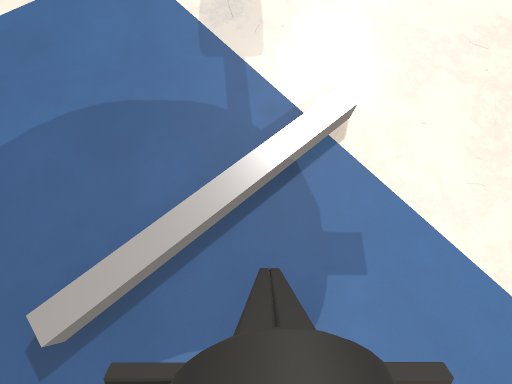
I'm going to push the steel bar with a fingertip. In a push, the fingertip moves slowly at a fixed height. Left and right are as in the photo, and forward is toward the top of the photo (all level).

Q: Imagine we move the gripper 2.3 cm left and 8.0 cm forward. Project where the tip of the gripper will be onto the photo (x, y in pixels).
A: [231, 143]

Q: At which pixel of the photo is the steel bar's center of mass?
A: [221, 196]

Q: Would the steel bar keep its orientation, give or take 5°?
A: No
